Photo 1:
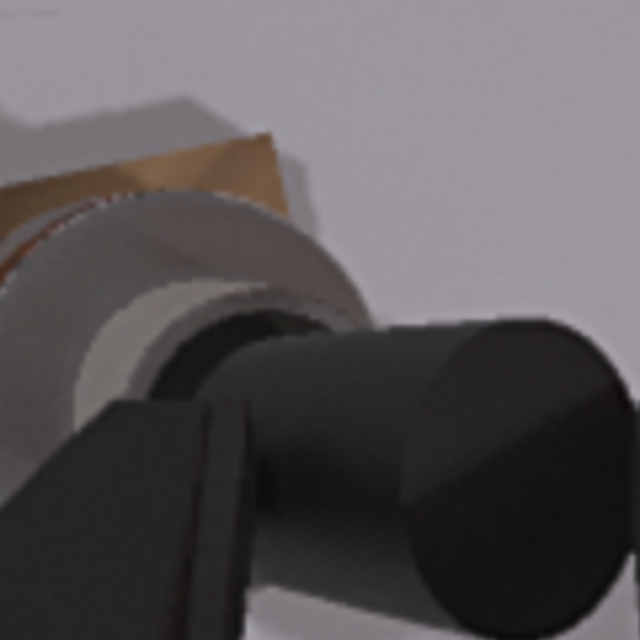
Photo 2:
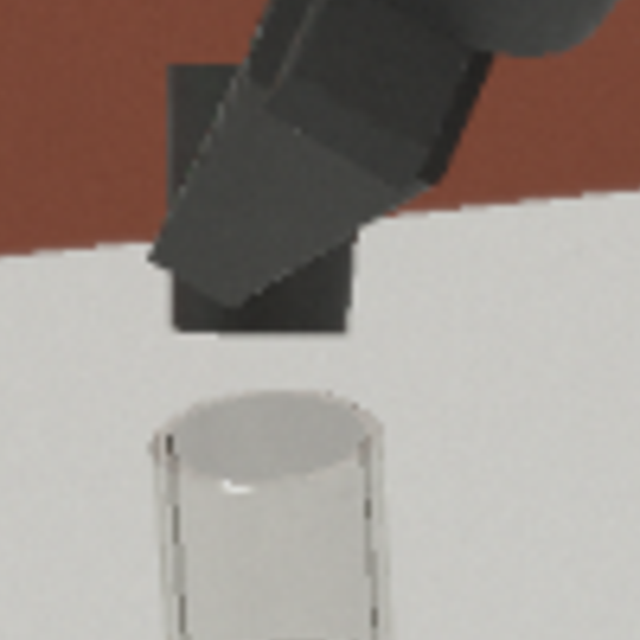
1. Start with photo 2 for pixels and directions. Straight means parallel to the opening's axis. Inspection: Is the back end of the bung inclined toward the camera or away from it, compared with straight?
The back end is inclined 22° away from the camera.
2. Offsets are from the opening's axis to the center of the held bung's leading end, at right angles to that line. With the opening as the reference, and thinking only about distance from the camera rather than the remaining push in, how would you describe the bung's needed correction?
Further from the camera
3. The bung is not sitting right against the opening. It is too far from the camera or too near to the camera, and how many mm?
Too near to the camera, by 1.5 mm.
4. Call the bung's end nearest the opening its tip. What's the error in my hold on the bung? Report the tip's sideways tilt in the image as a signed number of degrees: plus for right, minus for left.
-6°
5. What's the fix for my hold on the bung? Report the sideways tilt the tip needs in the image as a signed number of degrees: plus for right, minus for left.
6°
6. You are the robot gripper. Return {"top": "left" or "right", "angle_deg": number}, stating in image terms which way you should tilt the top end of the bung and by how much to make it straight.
{"top": "left", "angle_deg": 6}
